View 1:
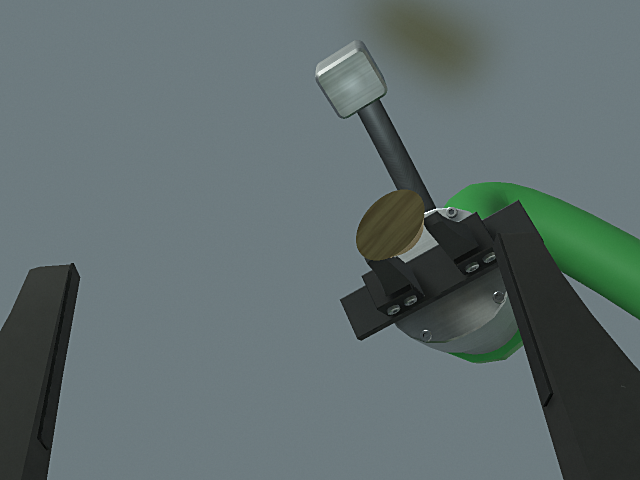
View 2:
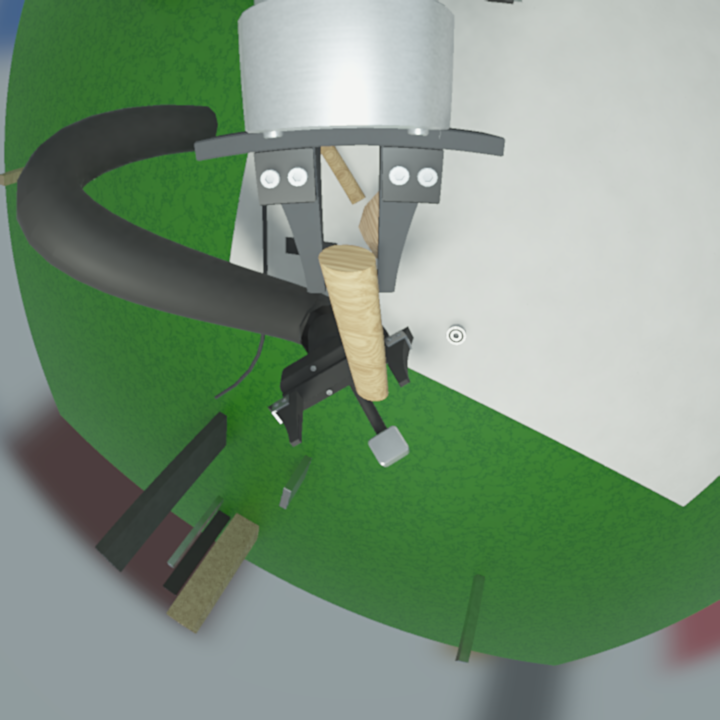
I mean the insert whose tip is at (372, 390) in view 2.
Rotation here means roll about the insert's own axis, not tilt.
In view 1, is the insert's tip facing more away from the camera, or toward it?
toward

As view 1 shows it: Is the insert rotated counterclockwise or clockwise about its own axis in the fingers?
counterclockwise
